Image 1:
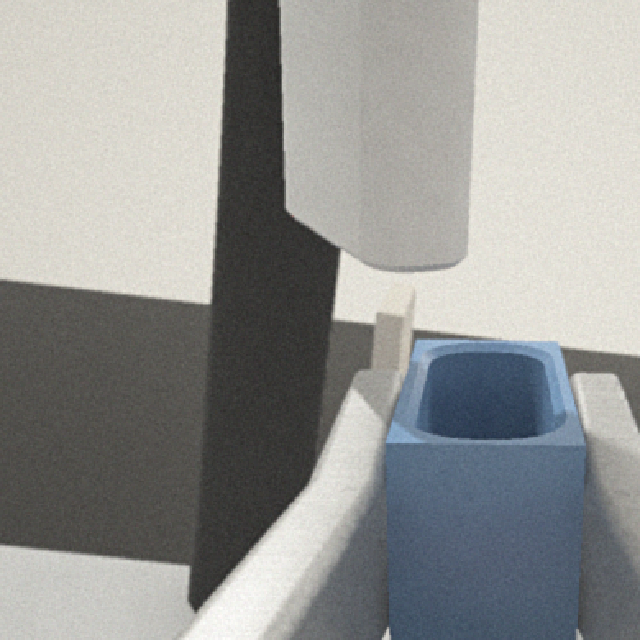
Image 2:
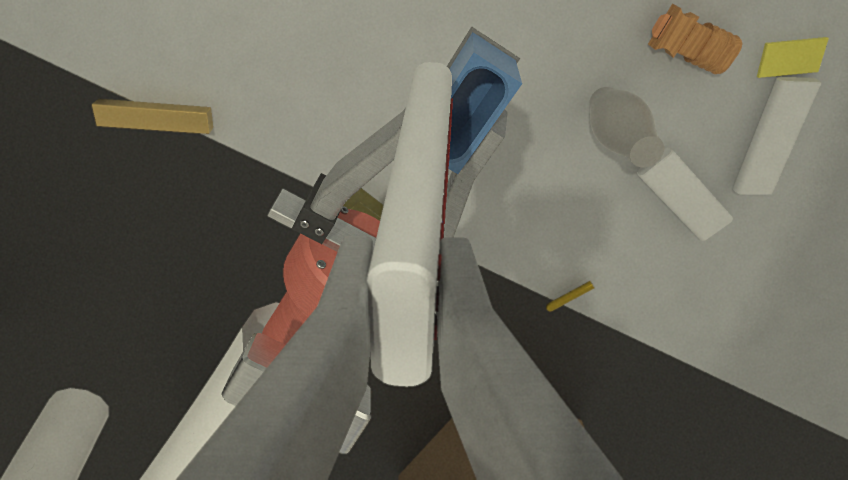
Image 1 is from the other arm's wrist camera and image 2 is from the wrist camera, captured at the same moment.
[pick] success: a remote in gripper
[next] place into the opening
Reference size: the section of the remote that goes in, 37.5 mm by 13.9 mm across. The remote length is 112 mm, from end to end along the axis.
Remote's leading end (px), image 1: (370, 237)
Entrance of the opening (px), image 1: (486, 383)
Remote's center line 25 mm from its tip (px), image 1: (371, 38)
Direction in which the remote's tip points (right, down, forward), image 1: [-0.06, 0.93, 0.37]
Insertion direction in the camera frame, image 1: [-0.02, 0.96, 0.29]
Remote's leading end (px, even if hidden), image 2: (431, 111)
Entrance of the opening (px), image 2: (465, 117)
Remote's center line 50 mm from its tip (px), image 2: (421, 181)
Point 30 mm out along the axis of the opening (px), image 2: (465, 145)
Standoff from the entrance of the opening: 20 mm
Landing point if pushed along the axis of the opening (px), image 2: (433, 94)
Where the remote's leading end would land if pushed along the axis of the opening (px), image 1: (373, 379)
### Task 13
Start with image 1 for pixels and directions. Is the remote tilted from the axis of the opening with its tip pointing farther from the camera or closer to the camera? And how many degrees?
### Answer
Farther, 5 degrees
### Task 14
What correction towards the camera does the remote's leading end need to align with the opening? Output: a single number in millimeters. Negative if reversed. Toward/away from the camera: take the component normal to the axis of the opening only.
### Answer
2
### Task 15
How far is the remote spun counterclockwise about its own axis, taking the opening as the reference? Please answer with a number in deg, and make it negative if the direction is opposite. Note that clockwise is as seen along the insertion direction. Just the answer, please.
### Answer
29
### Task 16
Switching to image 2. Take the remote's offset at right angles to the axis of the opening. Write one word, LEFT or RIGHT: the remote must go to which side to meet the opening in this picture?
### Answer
RIGHT
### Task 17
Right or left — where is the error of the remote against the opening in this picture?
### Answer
Left
